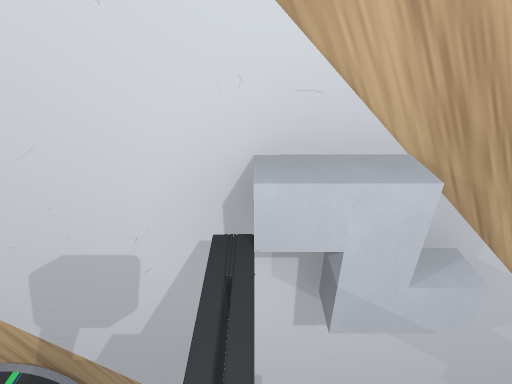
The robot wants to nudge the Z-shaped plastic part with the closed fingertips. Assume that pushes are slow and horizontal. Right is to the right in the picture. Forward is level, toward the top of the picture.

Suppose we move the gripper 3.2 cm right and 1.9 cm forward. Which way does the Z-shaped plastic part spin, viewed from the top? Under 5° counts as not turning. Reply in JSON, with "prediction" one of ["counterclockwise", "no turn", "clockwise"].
{"prediction": "clockwise"}

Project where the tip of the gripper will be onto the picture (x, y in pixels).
(316, 217)

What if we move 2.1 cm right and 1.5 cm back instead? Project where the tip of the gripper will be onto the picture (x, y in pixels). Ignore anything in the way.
(281, 281)

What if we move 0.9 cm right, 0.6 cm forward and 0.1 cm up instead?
(257, 245)
